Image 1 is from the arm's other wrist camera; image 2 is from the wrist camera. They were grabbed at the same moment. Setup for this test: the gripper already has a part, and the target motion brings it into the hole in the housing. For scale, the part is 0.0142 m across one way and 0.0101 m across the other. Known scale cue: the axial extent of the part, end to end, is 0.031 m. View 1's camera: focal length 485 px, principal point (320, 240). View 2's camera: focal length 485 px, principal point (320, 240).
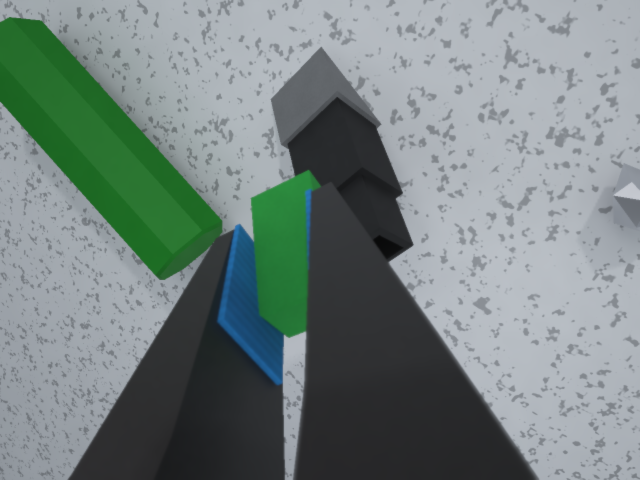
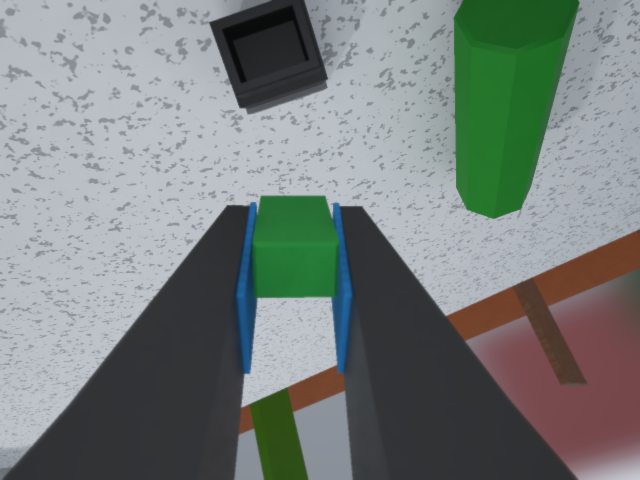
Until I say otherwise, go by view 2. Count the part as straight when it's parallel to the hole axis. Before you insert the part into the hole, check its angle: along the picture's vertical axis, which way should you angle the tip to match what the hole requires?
Down
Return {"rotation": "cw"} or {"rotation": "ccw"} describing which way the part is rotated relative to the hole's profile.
{"rotation": "cw"}
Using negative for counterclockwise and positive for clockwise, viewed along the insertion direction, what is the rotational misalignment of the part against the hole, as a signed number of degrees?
+19°
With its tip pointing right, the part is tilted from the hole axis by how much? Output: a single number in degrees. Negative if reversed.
-1
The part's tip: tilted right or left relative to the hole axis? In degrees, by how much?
1 degree left
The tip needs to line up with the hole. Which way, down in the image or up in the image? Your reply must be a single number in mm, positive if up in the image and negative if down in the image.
36.1
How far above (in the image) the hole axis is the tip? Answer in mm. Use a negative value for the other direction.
-36.1
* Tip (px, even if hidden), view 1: (290, 196)
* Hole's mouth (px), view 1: (370, 256)
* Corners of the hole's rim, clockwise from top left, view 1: (337, 264), (379, 234), (404, 247), (363, 275)
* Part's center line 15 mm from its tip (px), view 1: (298, 249)
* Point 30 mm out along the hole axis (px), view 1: (403, 357)
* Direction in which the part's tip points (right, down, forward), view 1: [-0.14, -0.75, 0.64]
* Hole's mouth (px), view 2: (266, 44)
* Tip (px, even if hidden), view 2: (293, 216)
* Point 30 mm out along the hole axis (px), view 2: (254, 19)
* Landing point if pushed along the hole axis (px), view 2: (293, 216)
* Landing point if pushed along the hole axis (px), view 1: (290, 194)
